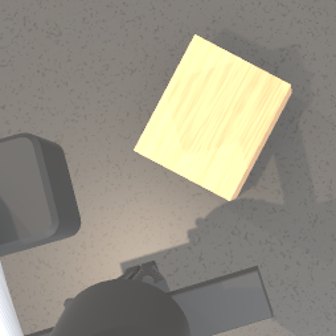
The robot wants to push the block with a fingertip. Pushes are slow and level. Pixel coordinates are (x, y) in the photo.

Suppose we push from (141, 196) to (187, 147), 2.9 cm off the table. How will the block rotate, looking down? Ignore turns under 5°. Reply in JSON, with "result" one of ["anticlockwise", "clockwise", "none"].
{"result": "none"}
